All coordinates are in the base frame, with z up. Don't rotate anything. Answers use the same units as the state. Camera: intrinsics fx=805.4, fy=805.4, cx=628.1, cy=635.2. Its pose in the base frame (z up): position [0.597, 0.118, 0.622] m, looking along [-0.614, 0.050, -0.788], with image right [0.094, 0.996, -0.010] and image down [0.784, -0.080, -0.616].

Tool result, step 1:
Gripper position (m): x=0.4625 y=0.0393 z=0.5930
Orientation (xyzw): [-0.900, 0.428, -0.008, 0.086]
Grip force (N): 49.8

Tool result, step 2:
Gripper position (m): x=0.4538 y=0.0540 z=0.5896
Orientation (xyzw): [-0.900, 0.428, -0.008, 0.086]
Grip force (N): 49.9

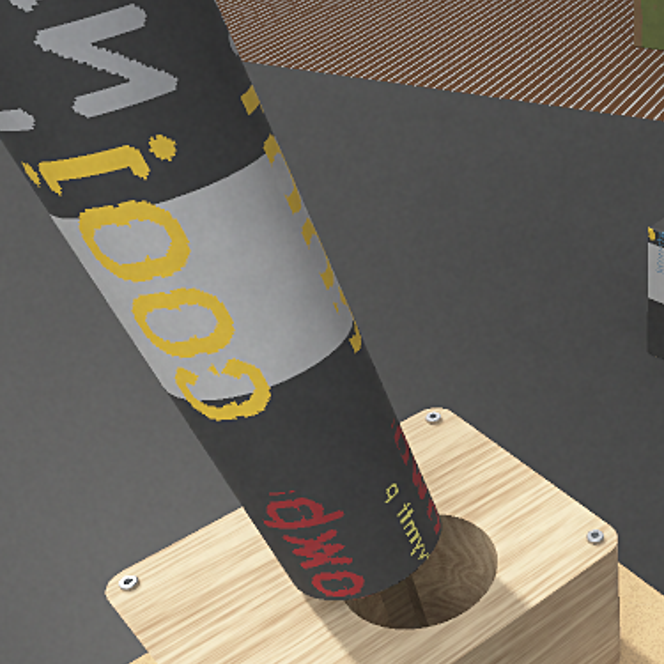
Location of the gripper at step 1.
x=0.4625 y=0.0393 z=0.5930
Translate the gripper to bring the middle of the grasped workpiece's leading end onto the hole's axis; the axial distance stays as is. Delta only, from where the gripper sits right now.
x=0.0037 y=0.0110 z=0.0000
